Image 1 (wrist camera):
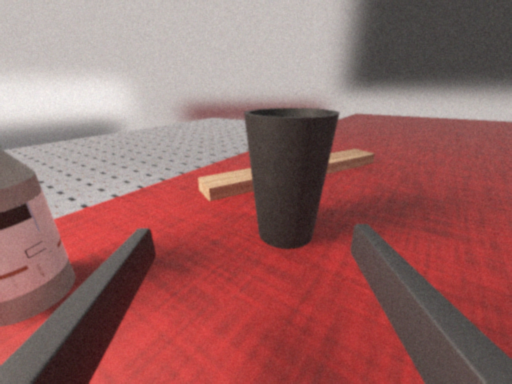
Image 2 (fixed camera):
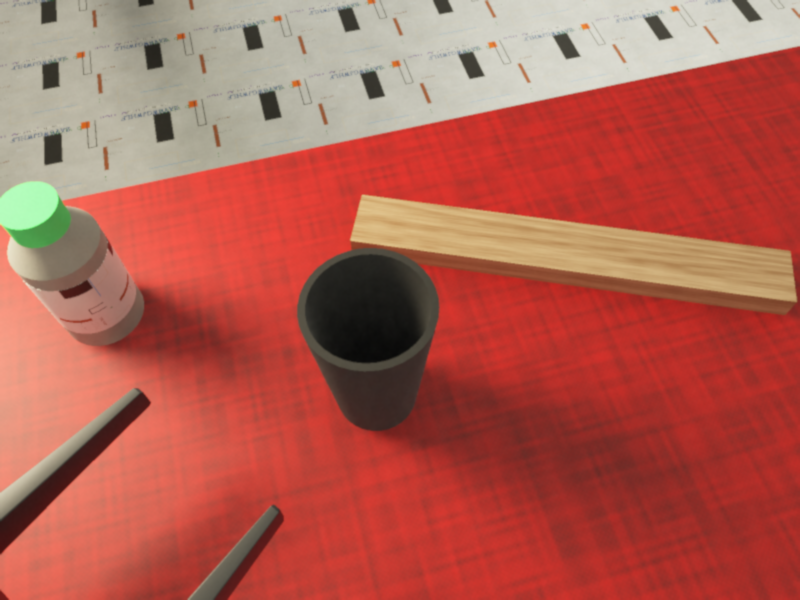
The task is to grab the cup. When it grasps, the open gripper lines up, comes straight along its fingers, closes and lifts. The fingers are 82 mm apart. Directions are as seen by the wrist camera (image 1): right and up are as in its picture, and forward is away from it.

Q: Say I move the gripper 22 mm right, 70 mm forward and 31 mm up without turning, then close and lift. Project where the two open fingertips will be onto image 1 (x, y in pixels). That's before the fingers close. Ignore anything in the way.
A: [227, 177] and [345, 175]

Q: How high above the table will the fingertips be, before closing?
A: 51 mm

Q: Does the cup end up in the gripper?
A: Yes

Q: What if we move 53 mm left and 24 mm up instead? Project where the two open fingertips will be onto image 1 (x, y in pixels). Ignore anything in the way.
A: [23, 184] and [223, 180]

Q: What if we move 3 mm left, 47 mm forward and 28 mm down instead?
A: [181, 273] and [317, 270]

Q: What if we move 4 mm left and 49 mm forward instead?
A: [180, 225] and [314, 223]

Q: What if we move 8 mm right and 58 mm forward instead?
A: [203, 223] and [329, 221]

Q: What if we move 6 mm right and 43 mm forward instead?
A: [194, 227] and [334, 224]

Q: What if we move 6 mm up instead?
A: [153, 226] and [352, 222]

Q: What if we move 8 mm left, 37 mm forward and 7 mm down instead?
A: [165, 240] and [312, 237]
